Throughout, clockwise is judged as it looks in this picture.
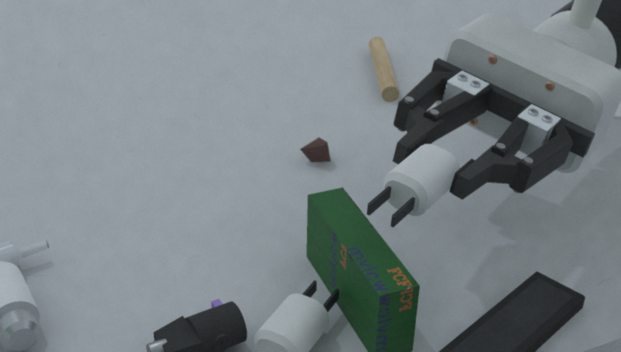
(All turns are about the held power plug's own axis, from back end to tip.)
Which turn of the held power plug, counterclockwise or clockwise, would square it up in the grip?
clockwise
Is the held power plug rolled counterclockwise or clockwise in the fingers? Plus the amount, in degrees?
5.0 degrees counterclockwise
